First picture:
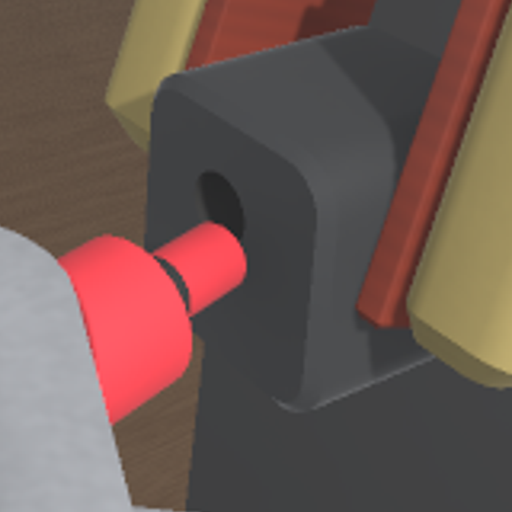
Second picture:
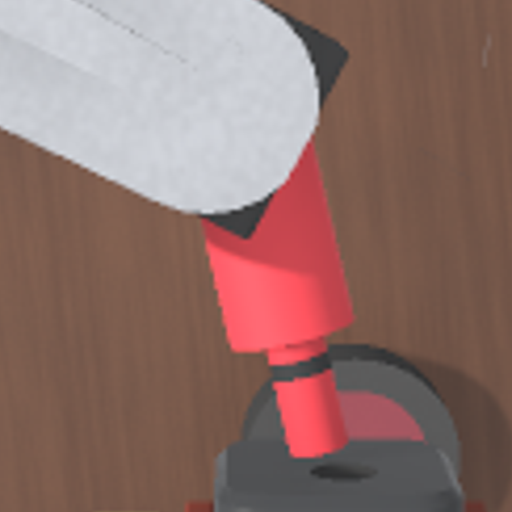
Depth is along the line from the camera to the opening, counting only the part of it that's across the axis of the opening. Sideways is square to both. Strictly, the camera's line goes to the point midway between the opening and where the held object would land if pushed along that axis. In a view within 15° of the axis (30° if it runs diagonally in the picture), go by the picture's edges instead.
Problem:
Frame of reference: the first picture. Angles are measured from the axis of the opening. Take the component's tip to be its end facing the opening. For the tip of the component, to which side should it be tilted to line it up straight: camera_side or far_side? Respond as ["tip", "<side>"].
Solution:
["tip", "camera_side"]

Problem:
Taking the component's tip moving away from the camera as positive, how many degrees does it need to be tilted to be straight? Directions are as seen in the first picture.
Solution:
-10°

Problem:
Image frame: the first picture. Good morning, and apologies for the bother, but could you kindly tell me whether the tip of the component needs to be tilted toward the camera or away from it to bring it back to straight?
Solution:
Toward

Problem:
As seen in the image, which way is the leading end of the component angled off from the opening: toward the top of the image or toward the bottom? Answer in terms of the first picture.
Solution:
top

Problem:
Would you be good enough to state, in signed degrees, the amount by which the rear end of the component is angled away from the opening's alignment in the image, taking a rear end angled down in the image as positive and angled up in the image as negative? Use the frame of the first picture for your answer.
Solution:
+9°

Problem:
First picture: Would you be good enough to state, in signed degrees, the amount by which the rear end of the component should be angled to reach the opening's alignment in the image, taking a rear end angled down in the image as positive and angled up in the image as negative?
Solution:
-9°

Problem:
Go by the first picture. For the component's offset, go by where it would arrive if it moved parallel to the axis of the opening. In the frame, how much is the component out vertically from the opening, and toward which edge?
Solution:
2.4 mm, toward the bottom edge

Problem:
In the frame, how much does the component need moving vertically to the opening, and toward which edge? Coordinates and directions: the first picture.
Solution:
2.4 mm, toward the top edge

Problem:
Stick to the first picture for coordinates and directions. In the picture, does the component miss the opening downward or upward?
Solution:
It misses downward in the picture.
